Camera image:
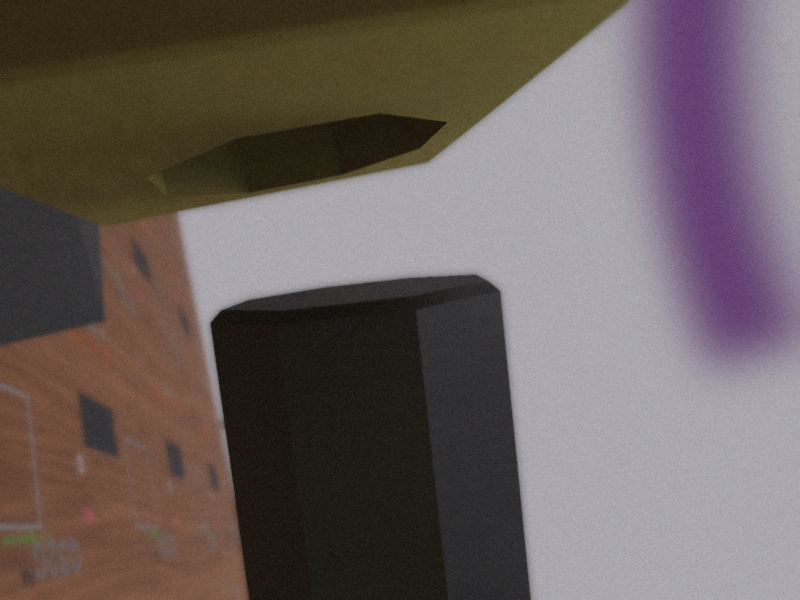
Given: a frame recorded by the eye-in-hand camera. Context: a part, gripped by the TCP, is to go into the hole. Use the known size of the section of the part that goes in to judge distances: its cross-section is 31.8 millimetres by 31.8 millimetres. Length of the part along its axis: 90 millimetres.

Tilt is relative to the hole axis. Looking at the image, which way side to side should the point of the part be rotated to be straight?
Left
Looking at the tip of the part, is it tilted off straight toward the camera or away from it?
Toward
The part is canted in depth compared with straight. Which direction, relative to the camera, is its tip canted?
Toward the camera
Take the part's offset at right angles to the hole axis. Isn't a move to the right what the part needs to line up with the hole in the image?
No
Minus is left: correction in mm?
-3.1 mm
